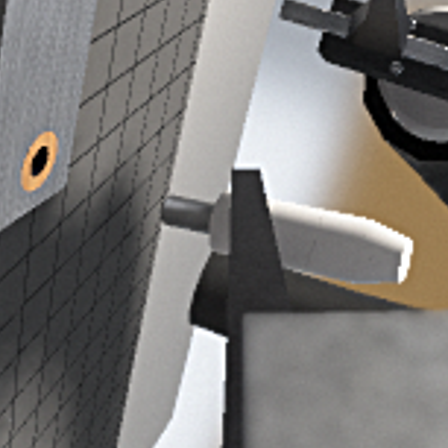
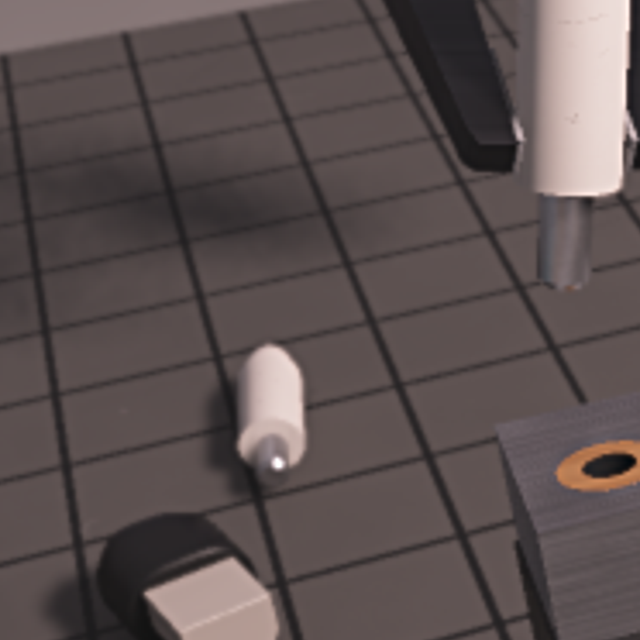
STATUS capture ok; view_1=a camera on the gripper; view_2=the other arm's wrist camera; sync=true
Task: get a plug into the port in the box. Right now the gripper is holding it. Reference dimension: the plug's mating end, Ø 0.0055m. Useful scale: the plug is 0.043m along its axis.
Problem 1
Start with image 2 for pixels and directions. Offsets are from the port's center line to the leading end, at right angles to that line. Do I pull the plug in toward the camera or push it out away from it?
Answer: Push it out away from the camera, 5 mm.
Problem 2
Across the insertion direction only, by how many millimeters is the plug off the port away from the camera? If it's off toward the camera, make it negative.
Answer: -5 mm
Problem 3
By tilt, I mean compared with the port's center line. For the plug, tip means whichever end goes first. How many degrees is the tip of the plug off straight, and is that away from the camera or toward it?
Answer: 3°, toward the camera
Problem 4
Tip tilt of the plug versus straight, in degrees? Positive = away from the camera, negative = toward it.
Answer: -3°
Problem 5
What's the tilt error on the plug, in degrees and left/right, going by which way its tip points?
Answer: 12° left
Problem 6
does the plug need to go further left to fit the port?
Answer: no
